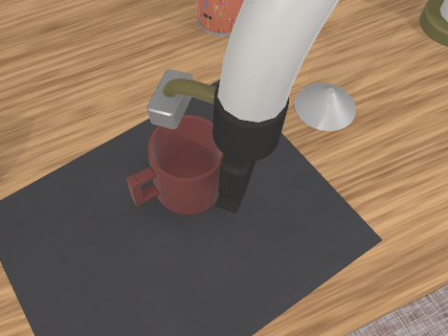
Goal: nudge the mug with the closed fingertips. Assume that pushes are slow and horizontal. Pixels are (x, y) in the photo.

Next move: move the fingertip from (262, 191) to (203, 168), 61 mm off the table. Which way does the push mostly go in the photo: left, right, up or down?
left

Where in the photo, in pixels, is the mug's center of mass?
(182, 171)

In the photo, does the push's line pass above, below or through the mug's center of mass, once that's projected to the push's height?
Through it

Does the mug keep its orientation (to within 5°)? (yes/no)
yes
